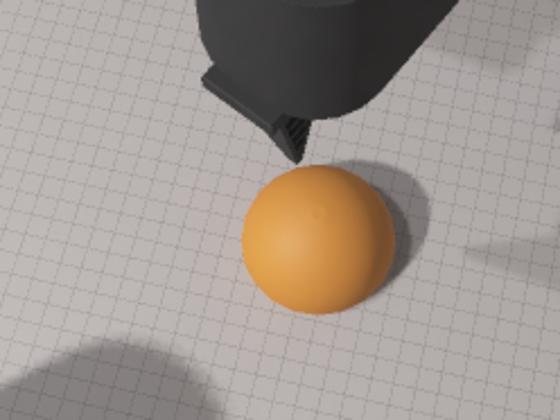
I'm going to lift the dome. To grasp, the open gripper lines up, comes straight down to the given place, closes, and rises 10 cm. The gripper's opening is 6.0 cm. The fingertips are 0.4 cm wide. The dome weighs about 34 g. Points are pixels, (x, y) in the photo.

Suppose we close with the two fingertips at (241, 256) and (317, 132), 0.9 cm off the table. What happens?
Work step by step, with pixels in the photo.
Way in: clear.
The fingers overlap it by 1.4 cm from their tips.
They meet a corner or a slope.
That's too steep for friction to hold.
Answer: It slips out as the fingers close.
